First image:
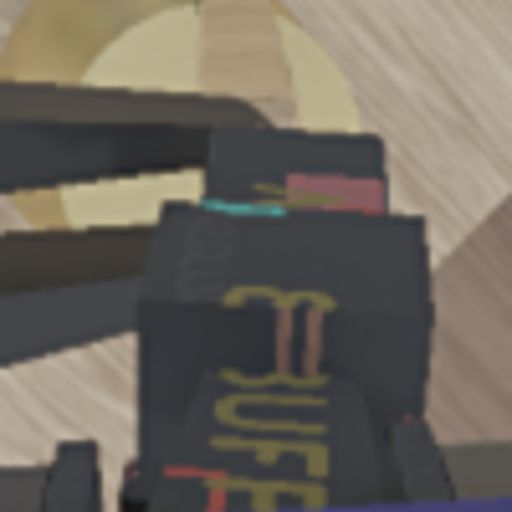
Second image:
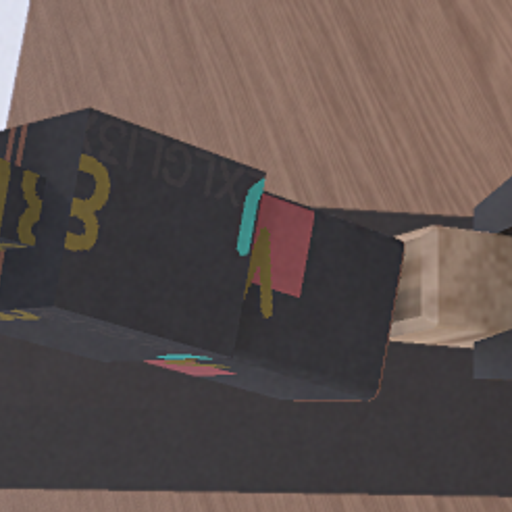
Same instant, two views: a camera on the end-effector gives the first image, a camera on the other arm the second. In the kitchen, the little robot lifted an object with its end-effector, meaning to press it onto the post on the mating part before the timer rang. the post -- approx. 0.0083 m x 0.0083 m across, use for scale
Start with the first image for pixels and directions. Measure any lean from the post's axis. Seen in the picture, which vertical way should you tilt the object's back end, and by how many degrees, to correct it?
Up, 8.8°
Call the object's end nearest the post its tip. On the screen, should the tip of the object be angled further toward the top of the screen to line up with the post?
No
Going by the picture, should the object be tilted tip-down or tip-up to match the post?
tip-down
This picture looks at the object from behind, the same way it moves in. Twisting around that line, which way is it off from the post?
Clockwise.
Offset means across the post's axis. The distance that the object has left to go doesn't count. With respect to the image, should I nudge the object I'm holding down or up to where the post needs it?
down
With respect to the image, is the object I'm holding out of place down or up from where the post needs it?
up
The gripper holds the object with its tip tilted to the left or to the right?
The tip is tilted to the right.
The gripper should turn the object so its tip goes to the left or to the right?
So the tip goes to the left.
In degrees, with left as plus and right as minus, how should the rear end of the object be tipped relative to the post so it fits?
-4.3°
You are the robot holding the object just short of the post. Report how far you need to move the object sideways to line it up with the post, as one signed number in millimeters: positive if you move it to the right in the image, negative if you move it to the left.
-2.6 mm
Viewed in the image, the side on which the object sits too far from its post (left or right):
Right
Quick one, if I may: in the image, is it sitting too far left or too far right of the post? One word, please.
right
